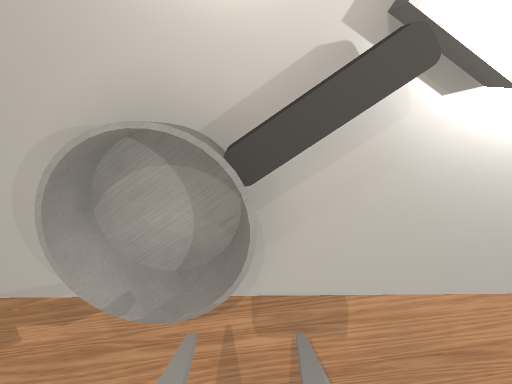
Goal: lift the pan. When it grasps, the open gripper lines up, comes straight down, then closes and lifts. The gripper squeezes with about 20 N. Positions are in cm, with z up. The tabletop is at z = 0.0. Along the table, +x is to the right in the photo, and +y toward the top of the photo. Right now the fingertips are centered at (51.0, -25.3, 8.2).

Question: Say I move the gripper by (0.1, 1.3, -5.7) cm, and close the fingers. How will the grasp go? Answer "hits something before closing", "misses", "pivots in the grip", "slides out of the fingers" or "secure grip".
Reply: pivots in the grip
